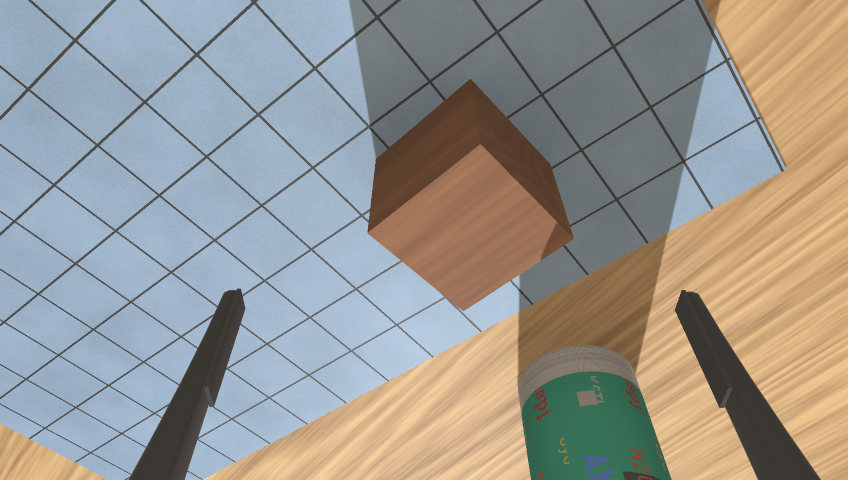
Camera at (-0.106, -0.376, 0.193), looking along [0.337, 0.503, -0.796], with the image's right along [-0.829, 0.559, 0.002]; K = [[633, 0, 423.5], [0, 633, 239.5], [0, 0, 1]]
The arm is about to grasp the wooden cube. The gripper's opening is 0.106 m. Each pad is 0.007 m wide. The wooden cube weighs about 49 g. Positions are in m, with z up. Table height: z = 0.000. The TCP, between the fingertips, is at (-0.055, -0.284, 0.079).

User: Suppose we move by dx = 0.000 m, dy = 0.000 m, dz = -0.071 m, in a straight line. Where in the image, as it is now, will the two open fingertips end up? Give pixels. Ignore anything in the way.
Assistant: (291, 154) and (609, 155)

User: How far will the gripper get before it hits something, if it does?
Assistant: All the way
